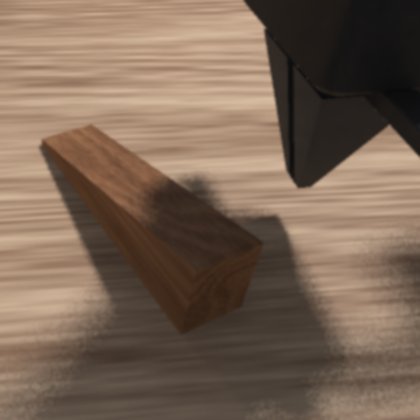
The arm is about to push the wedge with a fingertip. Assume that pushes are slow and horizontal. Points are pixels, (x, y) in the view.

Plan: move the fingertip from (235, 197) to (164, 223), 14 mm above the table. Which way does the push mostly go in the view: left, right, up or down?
left

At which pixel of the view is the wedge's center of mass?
(151, 220)

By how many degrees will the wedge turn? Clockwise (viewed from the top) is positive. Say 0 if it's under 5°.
17
